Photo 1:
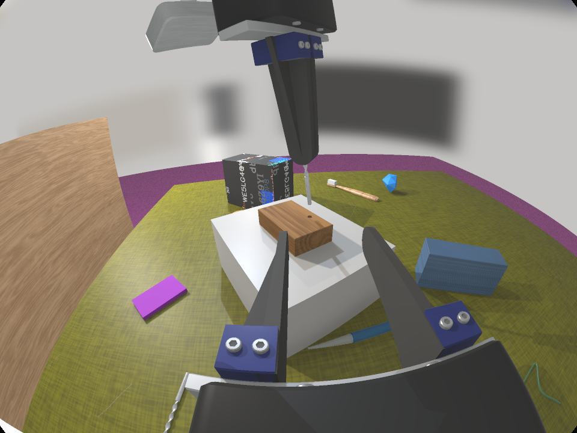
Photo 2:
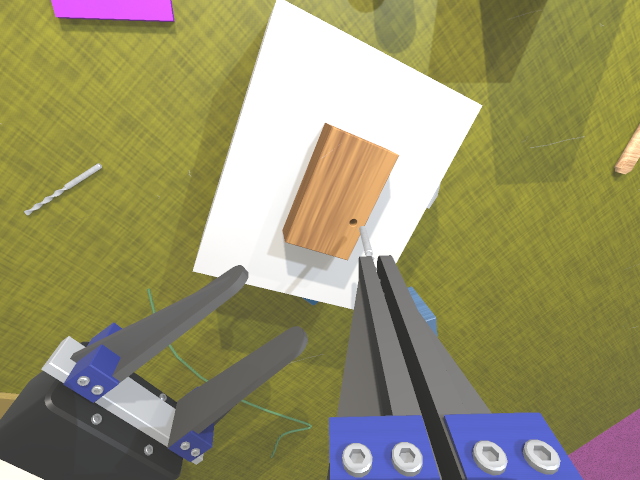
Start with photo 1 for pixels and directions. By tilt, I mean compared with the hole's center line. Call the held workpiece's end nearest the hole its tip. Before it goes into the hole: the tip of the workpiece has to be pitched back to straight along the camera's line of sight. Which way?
Toward the lens
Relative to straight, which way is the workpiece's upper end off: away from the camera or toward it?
Its upper end is off toward the camera.
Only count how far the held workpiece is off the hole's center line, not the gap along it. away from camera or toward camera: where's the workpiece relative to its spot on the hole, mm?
away from camera, 2.0 mm
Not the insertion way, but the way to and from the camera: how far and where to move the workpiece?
2.0 mm closer to the camera
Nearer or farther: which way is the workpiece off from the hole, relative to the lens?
Farther
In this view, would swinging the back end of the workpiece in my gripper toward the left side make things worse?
Yes
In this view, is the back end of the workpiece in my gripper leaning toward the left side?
Yes
